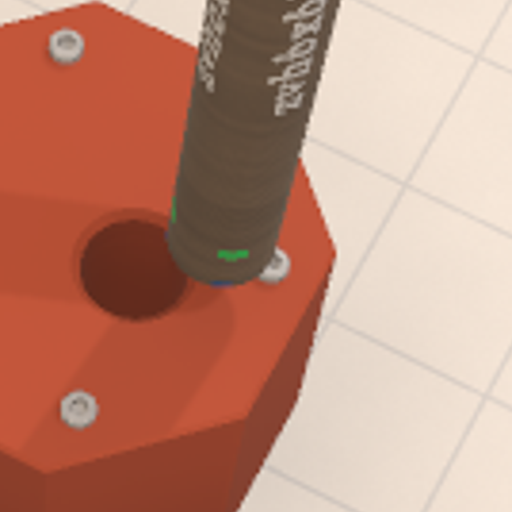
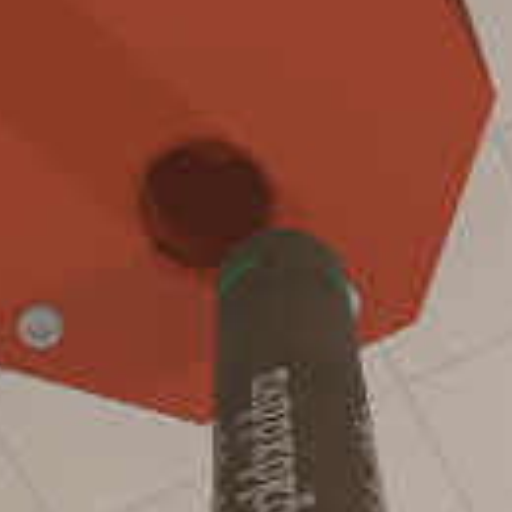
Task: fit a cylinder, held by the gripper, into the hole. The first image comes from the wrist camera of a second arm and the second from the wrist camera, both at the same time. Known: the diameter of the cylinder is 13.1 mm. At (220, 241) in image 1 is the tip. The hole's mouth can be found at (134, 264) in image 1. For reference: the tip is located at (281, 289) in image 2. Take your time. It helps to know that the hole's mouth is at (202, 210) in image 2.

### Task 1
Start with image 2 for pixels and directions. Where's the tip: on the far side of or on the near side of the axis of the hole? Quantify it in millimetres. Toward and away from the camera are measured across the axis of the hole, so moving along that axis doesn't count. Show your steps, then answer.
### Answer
Image 2: tip at (281, 289), hole at (202, 210)
Image 1: tip at (220, 241), hole at (134, 264)
Let g be the gap along the axis, d the offset away from image 2's camera, and s the offset to the right in image 2
s ≈ 8.5 mm
In image 2 it looks 6.3 mm out along the axis: 0.32 g + 0.95 d - 0.06 s = 6.3
In image 1 it looks 3.6 mm out along the axis: 0.47 g - 0.73 d + 0.49 s = 3.6
Solving: g = 6.5 mm, d = 5.0 mm
Answer: 5.0 mm to the far side
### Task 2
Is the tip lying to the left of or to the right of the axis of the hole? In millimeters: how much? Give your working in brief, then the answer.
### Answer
Tip at (281, 289), hole at (202, 210)
Gap along the axis ≈ 6.7 mm
Pushed straight in, it lands at (282, 266)
Its miss has a component of 85.2 px right
Scale that way ≈ 9.96 px/mm
Offset = 85.2 / 9.96 = 8.6 mm
Answer: 8.6 mm right
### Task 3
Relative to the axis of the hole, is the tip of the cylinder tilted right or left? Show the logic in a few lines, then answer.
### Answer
Tip at (281, 289)
30 mm back along its center line: (290, 411)
If it were straight, that would be at (275, 413)
The difference has a component of 14.8 px right
At about 11.93 px/mm, that's 14.8 / 11.93 = 1.2 mm
Its back end leans asin(1.2 / 30) = 2° that way, so its tip points left
Answer: Left
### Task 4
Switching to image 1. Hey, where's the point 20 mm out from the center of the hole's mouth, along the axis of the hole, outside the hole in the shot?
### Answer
(142, 179)
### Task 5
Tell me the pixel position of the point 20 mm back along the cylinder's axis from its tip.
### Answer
(241, 148)
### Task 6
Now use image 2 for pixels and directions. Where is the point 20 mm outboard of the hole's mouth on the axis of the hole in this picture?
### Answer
(190, 278)
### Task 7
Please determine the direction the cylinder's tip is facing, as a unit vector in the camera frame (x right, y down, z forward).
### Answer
[-0.04, -0.32, 0.95]
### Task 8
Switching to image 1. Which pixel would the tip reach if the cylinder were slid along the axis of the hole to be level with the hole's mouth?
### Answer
(216, 268)
